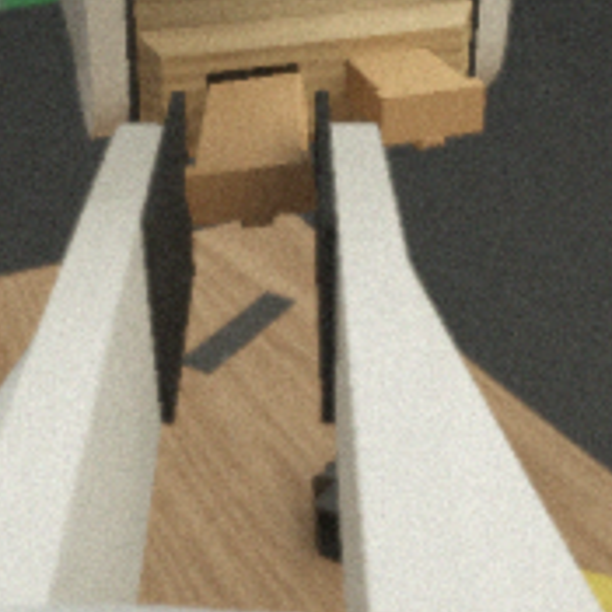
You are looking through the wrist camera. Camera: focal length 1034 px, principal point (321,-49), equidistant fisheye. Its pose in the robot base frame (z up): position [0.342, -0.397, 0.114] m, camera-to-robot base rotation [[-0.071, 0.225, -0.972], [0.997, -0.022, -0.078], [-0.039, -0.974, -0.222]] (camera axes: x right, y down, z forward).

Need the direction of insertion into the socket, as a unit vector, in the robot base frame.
[-0.92, -0.39, 0.05]
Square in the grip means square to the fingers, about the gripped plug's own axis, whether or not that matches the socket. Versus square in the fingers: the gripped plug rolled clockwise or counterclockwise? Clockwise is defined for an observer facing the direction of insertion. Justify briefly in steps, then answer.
Across its tip, its midline runs from (211,104) to (304,91)
Square in the fingers, that would run from (210,97) to (305,97)
So it's rolled about 9° counterclockwise
Answer: Counterclockwise
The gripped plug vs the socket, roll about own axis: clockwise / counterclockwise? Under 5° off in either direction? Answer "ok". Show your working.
Across its tip, its midline runs from (211,104) to (304,91)
Matched to the socket, that would run from (210,97) to (305,98)
So it's rolled about 9° counterclockwise
Answer: Counterclockwise
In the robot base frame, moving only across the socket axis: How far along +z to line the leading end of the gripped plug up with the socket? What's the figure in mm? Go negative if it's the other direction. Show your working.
Move right ≈ 0.0 mm, along [-0.40, 0.92, -0.02]
Move down in the image ≈ -0.2 mm, along [-0.04, -0.04, -1.00]
z: 0.0 × -0.02 + -0.2 × -1.0 = 0.2 mm
Answer: 0.2
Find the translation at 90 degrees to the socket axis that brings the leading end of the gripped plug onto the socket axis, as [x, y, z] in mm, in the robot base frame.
[0.0, 0.0, 0.2]
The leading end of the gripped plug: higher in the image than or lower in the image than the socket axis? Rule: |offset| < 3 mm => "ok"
ok
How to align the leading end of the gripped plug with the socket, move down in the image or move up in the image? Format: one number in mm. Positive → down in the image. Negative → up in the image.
-0.2
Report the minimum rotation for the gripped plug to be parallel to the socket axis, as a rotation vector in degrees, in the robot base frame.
[1, -1, 18]
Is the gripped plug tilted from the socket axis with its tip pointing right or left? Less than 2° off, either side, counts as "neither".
Right
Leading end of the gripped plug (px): (257,97)
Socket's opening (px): (253,89)
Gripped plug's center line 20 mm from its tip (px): (251,188)
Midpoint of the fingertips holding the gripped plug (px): (252,185)
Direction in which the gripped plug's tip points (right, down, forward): [-0.03, -0.30, 0.95]
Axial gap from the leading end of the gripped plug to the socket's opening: 1.9 mm
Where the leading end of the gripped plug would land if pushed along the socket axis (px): (253,91)
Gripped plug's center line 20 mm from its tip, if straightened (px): (316,176)
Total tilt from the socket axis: 18°
